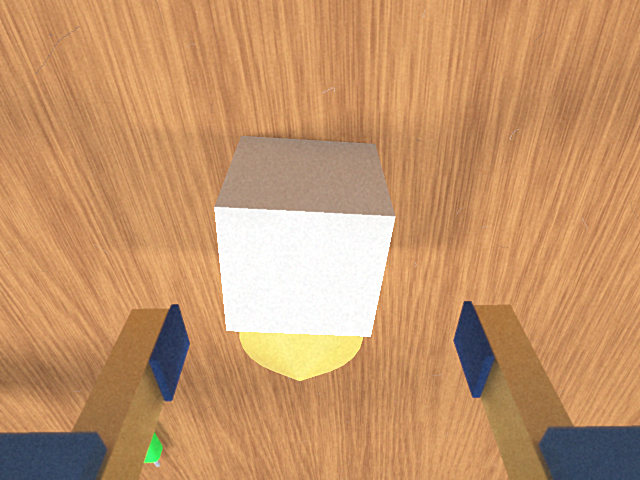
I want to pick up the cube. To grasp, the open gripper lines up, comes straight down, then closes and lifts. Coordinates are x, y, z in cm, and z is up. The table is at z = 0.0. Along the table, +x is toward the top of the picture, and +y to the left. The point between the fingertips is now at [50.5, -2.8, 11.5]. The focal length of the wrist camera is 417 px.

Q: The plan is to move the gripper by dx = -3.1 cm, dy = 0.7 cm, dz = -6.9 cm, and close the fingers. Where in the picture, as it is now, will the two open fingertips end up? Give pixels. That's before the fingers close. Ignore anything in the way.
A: [221, 254] and [384, 252]

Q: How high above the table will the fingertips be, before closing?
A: 4.7 cm

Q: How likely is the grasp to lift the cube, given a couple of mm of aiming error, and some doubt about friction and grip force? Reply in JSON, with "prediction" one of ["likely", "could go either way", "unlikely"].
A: {"prediction": "likely"}

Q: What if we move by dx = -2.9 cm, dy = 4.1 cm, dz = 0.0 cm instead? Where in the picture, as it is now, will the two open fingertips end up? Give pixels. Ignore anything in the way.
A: [67, 389] and [303, 387]

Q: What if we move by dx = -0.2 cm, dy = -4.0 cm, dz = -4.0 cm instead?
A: [331, 238] and [539, 236]
